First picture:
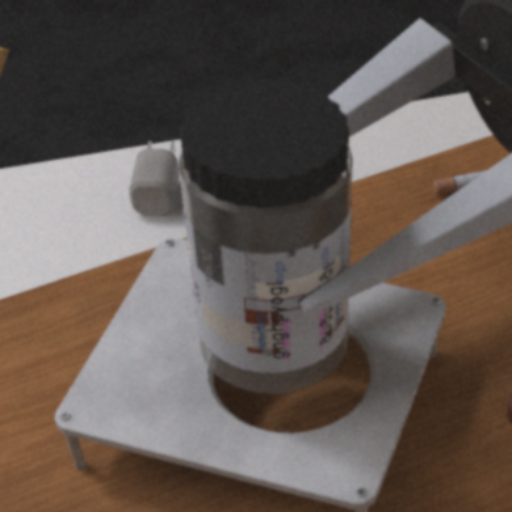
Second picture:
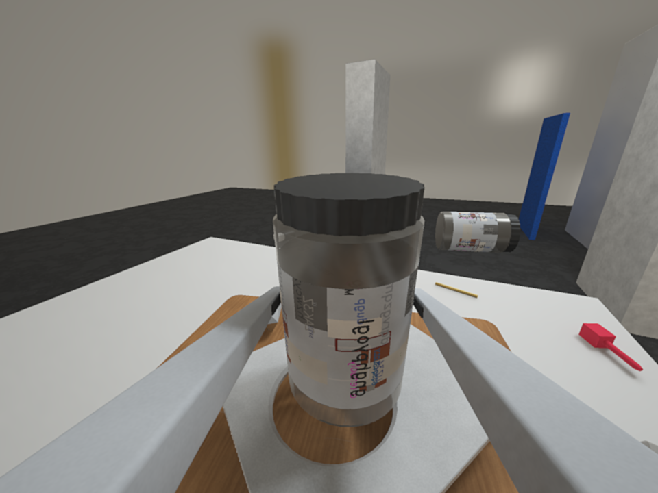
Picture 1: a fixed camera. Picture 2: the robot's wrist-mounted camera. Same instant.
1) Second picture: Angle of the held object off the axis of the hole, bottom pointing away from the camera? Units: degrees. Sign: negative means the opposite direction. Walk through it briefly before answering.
If it were straight, the held object would be seen about 43° from end-on
It's seen about 41° from end-on
Its rear end leans 43 - 41 = 2° closer to the camera, so its bottom points farther from the camera
So: 2
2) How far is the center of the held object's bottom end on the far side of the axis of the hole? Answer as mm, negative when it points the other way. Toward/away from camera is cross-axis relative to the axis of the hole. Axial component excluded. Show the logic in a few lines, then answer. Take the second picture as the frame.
The second picture: bottom at (344, 372), hole at (332, 394)
The first picture: bottom at (273, 342), hole at (291, 368)
Let g be the gap along the axis, d the offset away from the second picture's camera, and s the offset to the right in the second picture
s ≈ 7.2 mm
In the second picture it looks 10.7 mm out along the axis: 0.63 g + 0.77 d - 0.03 s = 10.7
In the first picture it looks 11.7 mm out along the axis: 0.67 g - 0.4 d + 0.63 s = 11.7
Solving: g = 12.9 mm, d = 3.6 mm
So: 3.6
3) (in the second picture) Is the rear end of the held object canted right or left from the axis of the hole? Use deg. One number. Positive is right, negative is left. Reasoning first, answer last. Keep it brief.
Bottom at (344, 372)
50 mm back along its center line: (345, 300)
If it were straight, that would be at (344, 297)
The difference has a component of 0.9 px right
At about 1.99 px/mm, that's 0.9 / 1.99 = 0.5 mm
Its rear end leans asin(0.5 / 50) = 1° that way, so its bottom points left
So: 1
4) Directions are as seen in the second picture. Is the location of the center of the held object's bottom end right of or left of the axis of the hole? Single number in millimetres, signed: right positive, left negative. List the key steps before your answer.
Bottom at (344, 372), hole at (332, 394)
Gap along the axis ≈ 12.9 mm
Pushed straight in, it lands at (344, 389)
Its miss has a component of 12.3 px right
Scale that way ≈ 1.71 px/mm
Offset = 12.3 / 1.71 = 7.2 mm
So: 7.2
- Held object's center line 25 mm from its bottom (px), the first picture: (272, 299)
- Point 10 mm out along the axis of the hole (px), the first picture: (290, 352)
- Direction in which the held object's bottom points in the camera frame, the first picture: [-0.01, 0.62, 0.78]
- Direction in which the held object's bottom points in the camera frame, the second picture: [0.01, 0.92, 0.40]
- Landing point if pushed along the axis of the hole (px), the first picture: (275, 362)
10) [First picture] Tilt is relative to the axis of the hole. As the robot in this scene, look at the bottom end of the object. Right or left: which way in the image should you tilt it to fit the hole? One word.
right
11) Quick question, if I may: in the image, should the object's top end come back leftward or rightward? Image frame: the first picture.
It should come back 2° leftward.
